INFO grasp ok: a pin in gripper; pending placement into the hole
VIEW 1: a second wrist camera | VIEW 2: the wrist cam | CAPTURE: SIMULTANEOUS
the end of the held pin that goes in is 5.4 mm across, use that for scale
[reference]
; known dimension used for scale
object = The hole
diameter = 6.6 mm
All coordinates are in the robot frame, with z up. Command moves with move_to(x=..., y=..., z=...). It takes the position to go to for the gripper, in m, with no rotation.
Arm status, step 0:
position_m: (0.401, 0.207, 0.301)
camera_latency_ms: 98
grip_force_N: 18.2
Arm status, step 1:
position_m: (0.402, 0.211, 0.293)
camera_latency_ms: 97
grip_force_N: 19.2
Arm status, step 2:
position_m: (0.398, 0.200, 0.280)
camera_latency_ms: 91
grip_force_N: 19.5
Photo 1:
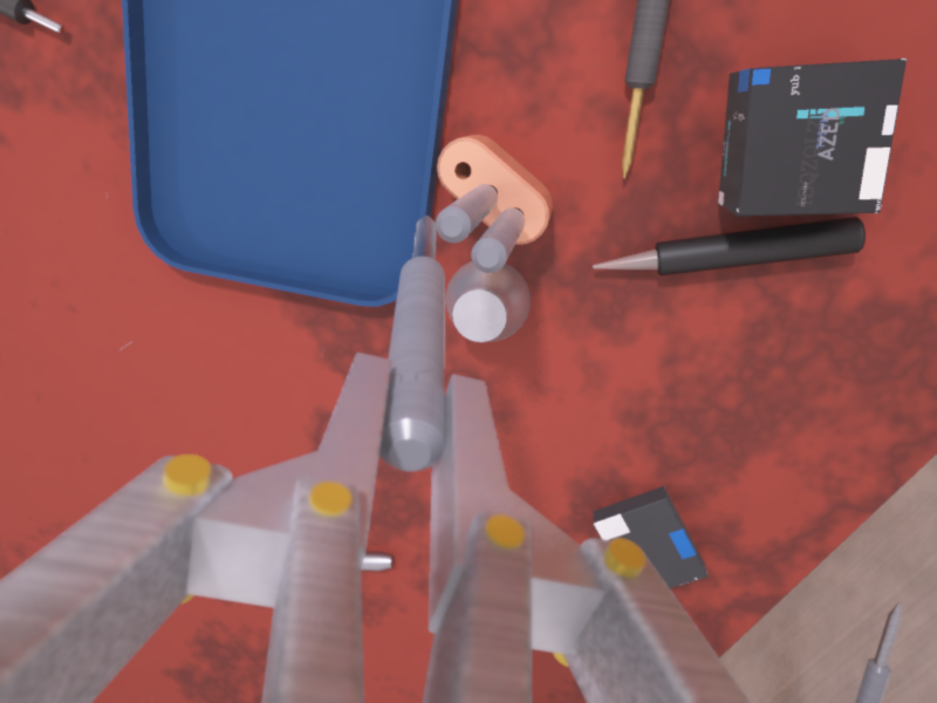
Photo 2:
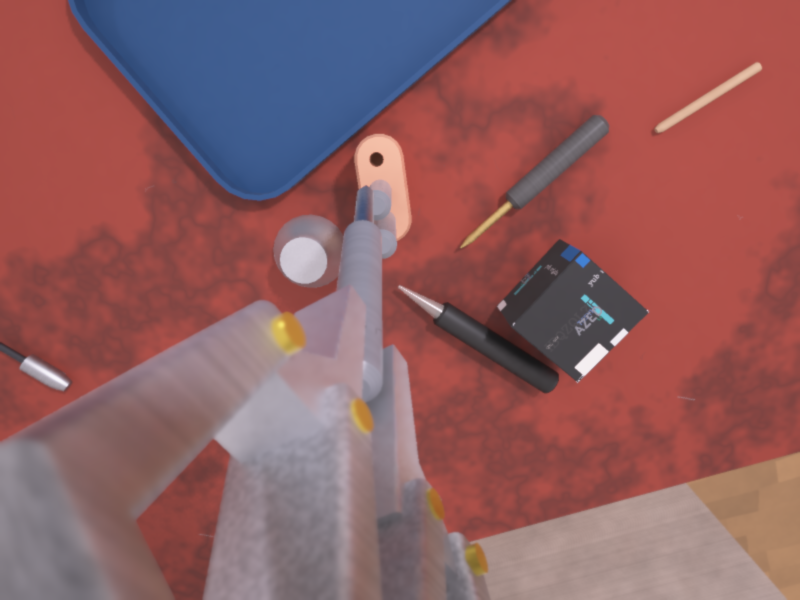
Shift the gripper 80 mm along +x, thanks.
move_to(x=0.478, y=0.200, z=0.280)
